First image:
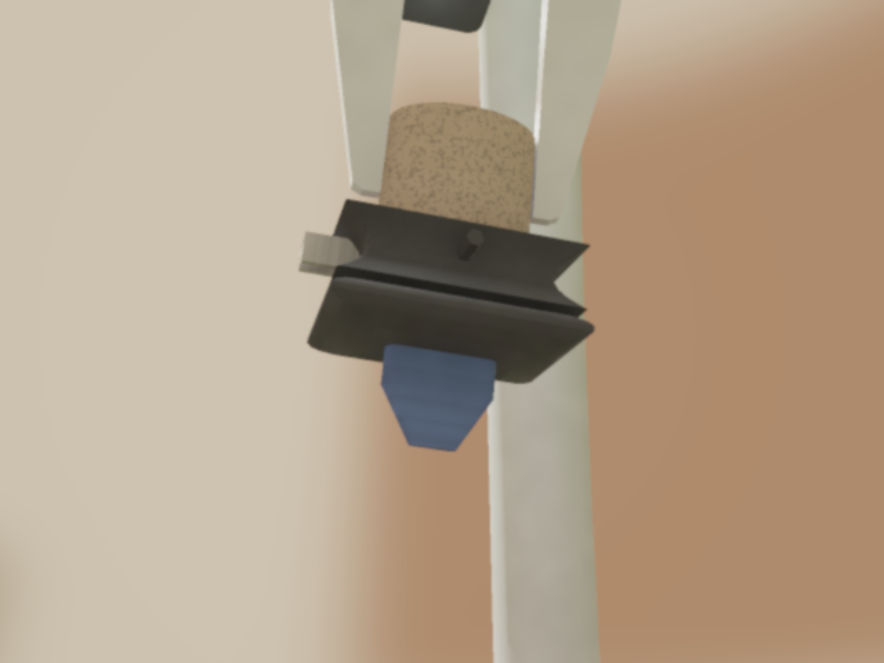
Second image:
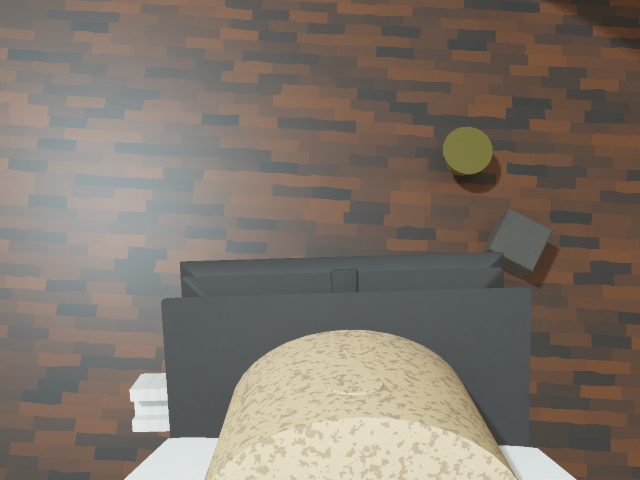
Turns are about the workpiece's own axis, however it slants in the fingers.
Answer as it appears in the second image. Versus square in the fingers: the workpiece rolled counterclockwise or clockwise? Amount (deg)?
3.4 degrees counterclockwise

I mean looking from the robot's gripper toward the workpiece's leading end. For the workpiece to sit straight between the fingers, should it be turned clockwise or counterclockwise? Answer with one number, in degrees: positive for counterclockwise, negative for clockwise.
-3.4

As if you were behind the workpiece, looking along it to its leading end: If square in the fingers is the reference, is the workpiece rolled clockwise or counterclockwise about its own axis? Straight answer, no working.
Counterclockwise

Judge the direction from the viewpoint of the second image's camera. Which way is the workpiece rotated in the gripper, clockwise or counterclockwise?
Counterclockwise
